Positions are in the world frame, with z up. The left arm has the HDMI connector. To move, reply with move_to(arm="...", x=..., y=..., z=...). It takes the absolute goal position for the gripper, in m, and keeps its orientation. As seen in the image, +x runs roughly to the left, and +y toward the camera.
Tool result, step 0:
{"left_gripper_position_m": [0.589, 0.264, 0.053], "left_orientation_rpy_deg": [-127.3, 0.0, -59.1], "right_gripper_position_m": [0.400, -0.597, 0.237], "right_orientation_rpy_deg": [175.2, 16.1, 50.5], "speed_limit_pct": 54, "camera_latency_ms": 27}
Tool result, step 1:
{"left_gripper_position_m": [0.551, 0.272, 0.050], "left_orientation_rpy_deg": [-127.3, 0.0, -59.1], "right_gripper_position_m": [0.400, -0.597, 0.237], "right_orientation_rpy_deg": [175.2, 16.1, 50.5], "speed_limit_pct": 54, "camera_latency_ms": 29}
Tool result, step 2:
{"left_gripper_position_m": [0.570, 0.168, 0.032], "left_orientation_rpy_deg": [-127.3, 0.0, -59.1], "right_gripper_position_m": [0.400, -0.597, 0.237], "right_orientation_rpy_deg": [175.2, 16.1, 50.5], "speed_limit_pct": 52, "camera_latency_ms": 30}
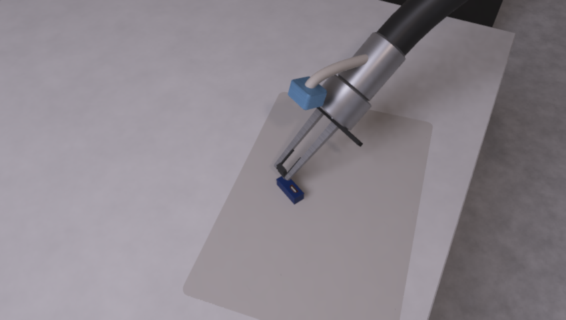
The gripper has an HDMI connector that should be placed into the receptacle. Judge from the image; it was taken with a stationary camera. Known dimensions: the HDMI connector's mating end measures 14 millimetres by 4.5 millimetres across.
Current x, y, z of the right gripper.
[0.400, -0.597, 0.237]
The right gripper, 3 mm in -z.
move_to(arm="right", x=0.400, y=-0.597, z=0.234)
